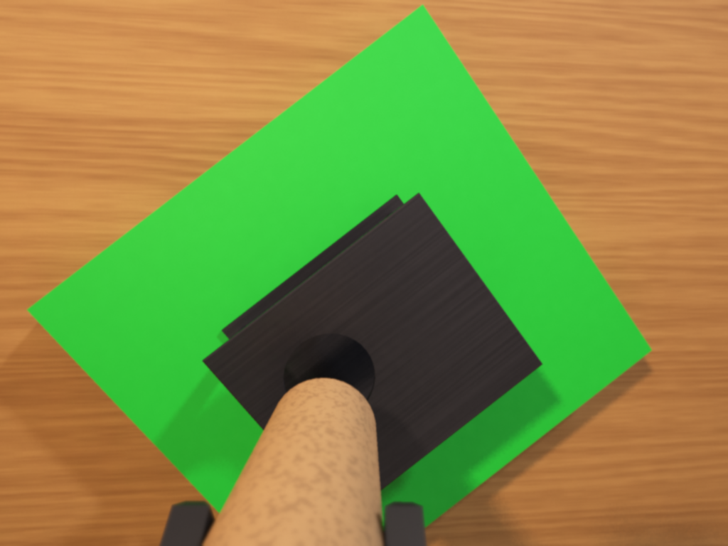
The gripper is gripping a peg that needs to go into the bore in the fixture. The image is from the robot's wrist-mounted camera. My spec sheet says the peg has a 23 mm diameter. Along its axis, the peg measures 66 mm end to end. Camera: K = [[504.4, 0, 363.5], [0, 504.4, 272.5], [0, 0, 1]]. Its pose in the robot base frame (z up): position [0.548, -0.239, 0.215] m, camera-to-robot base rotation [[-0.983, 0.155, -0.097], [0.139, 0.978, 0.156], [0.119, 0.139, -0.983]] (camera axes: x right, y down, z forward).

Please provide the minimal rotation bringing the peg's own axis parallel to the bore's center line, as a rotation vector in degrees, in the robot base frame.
[-6, -6, 0]
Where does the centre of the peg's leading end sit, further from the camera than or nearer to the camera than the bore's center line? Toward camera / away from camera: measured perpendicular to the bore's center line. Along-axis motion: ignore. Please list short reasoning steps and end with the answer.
Tip at (323, 429), bore at (329, 378)
Gap along the axis ≈ 19.2 mm
Pushed straight in, it lands at (320, 396)
Its miss has a component of 17.1 px further from the camera
Scale that way ≈ 3.73 px/mm
Offset = 17.1 / 3.73 = 4.6 mm
Answer: Further
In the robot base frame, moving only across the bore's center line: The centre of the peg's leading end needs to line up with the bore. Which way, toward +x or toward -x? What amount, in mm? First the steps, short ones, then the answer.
Move to the right ≈ 2.9 mm, along [-1.00, 0.04, 0.00]
Move further from the camera ≈ -4.6 mm, along [0.04, 1.00, 0.00]
x: 2.9 × -1.0 + -4.6 × 0.04 = -3.1 mm
Answer: 3.1 mm -x
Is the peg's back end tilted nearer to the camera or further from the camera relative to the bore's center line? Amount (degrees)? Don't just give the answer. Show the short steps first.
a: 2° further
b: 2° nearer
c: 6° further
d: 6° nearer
Tip at (323, 429)
30 mm back along its center line: (308, 499)
If it were straight, that would be at (331, 513)
The difference has a component of 16.4 px nearer to the camera
At about 5.75 px/mm, that's 16.4 / 5.75 = 2.9 mm
Its back end leans asin(2.9 / 30) = 6° that way, so its tip points further from the camera
Answer: d
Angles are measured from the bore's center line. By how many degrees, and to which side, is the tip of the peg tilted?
6° to the right
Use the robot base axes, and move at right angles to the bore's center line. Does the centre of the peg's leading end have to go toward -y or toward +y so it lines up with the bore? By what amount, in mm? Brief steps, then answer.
Move to the right ≈ 2.9 mm, along [-1.00, 0.04, 0.00]
Move further from the camera ≈ -4.6 mm, along [0.04, 1.00, 0.00]
y: 2.9 × 0.04 + -4.6 × 1.0 = -4.5 mm
Answer: 4.5 mm -y
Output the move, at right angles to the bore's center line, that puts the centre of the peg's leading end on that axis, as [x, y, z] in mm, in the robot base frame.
[-3.1, -4.5, 0.0]
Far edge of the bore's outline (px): (334, 421)
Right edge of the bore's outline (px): (374, 371)
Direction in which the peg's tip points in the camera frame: [0.00, -0.06, 1.00]
